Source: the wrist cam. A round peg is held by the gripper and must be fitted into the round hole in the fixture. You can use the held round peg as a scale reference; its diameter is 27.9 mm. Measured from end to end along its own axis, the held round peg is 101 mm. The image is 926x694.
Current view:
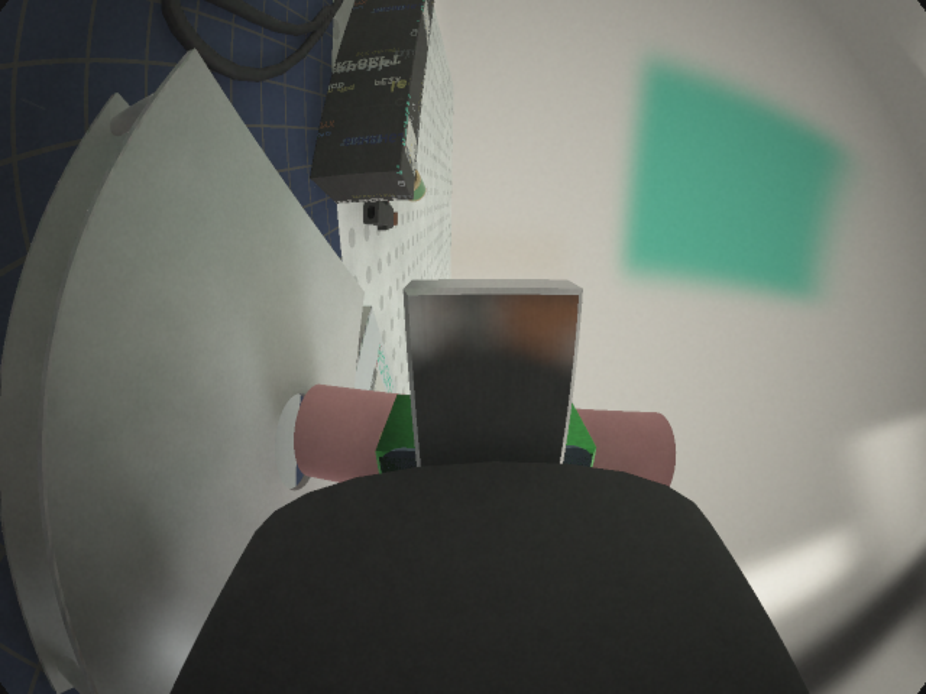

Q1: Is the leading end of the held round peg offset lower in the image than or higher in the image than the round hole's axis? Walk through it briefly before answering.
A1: Tip at (315, 430), round hole at (299, 442)
Gap along the axis ≈ 2.6 mm
Pushed straight in, it lands at (308, 429)
Its miss has a component of 13.6 px toward the top of the picture
Scale that way ≈ 3.38 px/mm
Offset = 13.6 / 3.38 = 4.0 mm
=> Higher
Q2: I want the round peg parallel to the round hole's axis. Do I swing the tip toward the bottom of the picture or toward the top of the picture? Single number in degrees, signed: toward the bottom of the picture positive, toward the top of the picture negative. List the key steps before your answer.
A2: Tip at (315, 430)
50 mm back along its center line: (485, 452)
If it were straight, that would be at (486, 442)
The difference has a component of 9.6 px toward the bottom of the picture
At about 3.57 px/mm, that's 9.6 / 3.57 = 2.7 mm
Its rear end leans asin(2.7 / 50) = 3° that way, so its tip points toward the top of the picture
=> 3
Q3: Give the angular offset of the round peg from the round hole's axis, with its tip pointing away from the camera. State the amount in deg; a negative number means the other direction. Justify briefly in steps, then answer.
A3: If it were straight, the round peg would be seen about 65° from end-on
It's seen about 65° from end-on
Its rear end leans 65 - 65 = 0°
=> 0
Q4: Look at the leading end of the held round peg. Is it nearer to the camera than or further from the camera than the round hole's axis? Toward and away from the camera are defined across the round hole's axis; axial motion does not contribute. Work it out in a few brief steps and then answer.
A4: Tip at (315, 430), round hole at (299, 442)
Gap along the axis ≈ 2.6 mm
Pushed straight in, it lands at (308, 429)
Its miss has a component of 7.6 px further from the camera
Scale that way ≈ 1.48 px/mm
Offset = 7.6 / 1.48 = 5.1 mm
=> Further
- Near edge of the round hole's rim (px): (275, 439)
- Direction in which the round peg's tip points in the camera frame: [-1.00, -0.09, 0.04]
